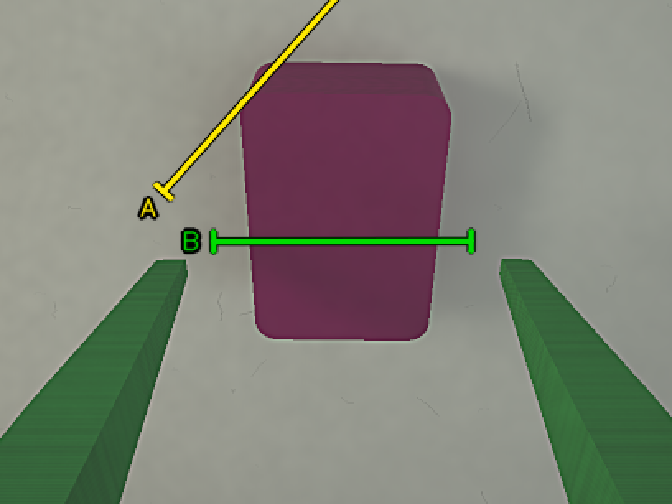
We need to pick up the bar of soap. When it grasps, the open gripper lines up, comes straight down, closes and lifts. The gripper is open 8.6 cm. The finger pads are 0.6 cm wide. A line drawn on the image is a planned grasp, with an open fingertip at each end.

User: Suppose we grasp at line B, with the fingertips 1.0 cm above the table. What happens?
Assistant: It's held firmly, and lifts cleanly.
